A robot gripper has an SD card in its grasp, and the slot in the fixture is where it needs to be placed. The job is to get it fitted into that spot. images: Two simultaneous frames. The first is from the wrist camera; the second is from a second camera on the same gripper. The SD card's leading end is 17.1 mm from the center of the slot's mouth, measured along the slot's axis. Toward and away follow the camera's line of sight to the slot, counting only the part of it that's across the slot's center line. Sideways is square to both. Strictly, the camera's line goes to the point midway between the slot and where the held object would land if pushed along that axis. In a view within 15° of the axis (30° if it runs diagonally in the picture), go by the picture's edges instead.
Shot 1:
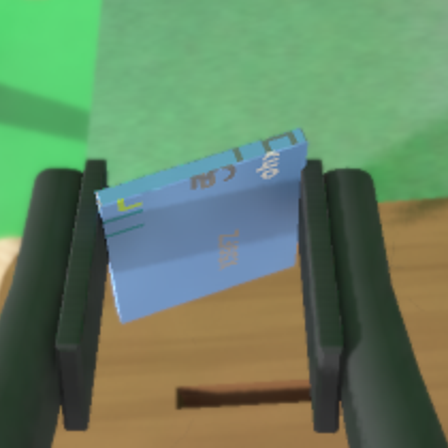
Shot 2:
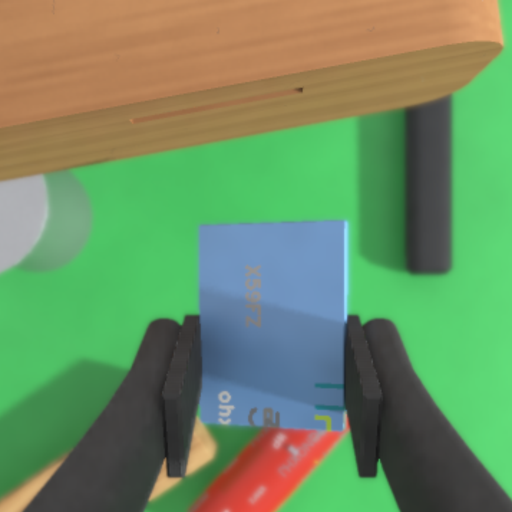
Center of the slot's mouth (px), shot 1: [264, 393]
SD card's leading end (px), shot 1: [206, 287]
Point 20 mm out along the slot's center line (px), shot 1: [240, 333]
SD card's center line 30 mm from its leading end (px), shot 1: [203, 174]
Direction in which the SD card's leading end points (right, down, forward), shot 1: [0.02, 0.65, 0.76]
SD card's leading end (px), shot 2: [271, 222]
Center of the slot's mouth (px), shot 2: [216, 105]
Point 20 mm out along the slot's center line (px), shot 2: [242, 244]
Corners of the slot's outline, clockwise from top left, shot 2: [129, 119], [303, 87], [302, 92], [133, 123]
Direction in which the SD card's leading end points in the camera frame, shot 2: [0.00, -1.00, -0.08]
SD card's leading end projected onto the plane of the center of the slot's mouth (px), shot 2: [251, 111]
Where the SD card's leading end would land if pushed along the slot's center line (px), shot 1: [229, 340]

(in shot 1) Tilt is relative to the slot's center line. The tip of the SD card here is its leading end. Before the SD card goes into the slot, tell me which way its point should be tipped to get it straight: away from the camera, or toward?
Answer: Toward

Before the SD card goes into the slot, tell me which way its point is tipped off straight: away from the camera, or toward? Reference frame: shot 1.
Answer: Away

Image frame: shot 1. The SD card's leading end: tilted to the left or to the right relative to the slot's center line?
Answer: Left

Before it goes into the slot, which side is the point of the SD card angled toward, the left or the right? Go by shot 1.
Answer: It's angled toward the left.

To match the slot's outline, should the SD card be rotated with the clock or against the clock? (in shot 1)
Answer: with

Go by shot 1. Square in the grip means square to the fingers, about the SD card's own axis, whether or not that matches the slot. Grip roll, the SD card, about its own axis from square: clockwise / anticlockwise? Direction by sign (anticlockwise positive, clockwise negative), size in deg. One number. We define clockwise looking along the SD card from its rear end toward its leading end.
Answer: 19.6

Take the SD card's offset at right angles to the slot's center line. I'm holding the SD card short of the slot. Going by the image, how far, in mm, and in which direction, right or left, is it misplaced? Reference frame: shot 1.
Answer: 2 mm, left

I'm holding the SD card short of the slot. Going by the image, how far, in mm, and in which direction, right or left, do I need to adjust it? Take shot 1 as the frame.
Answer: 2 mm, right

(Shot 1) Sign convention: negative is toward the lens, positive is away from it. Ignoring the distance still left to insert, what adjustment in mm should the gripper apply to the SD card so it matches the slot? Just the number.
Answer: -9

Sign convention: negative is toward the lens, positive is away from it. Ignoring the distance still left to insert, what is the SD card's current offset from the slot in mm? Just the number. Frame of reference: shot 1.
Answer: 9

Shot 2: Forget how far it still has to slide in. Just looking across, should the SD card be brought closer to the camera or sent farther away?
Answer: closer

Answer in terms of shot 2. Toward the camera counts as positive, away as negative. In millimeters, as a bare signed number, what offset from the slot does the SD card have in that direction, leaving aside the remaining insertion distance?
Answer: -8
